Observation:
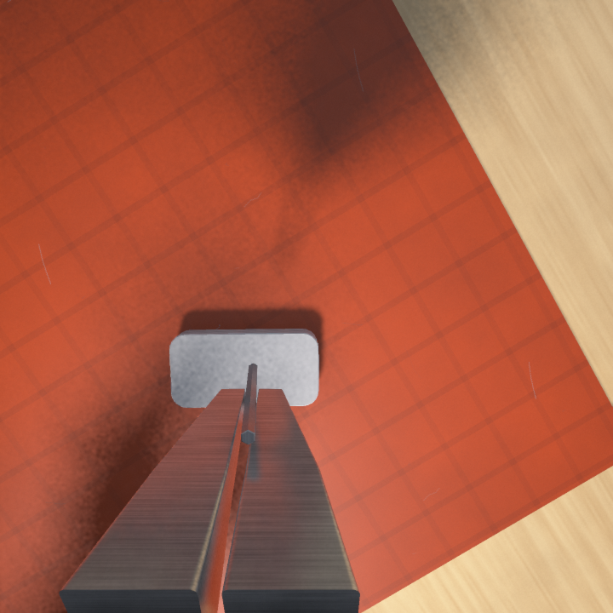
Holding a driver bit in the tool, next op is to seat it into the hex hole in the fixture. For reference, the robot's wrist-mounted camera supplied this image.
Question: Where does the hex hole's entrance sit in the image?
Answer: (253, 367)

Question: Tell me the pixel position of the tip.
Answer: (253, 368)

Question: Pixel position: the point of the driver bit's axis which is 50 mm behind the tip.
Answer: (250, 409)

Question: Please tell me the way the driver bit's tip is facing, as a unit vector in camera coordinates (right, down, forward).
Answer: [-0.10, -0.10, 0.99]

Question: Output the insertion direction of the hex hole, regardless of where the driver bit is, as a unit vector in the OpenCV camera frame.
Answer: [-0.03, -0.10, 0.99]

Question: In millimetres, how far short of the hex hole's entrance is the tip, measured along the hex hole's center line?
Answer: Can't tell exactly from nearly end-on: probably 18 to 42 mm. A look from the side would settle it.

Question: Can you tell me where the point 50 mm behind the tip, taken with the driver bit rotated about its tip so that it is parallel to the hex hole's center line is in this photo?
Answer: (239, 409)

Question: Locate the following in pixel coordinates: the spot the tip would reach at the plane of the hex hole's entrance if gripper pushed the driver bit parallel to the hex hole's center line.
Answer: (258, 351)

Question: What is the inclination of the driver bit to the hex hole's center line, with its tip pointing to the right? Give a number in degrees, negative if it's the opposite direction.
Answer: -4

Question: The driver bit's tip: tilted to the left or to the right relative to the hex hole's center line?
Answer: Left

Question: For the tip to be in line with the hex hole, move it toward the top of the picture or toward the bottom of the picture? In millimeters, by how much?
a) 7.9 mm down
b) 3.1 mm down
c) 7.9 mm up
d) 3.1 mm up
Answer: a

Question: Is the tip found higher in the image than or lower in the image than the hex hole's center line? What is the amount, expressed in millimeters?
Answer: Higher, 7.9 mm

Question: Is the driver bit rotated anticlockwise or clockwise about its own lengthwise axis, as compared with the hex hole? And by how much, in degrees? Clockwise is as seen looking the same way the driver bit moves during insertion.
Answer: Unclear from this view: somewhere between 26° clockwise and 3° anticlockwise. I'd look again from closer, or from another side.

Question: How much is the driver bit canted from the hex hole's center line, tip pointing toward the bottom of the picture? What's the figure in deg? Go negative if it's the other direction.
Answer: 0

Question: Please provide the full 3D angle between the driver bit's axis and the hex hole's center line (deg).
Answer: 4°
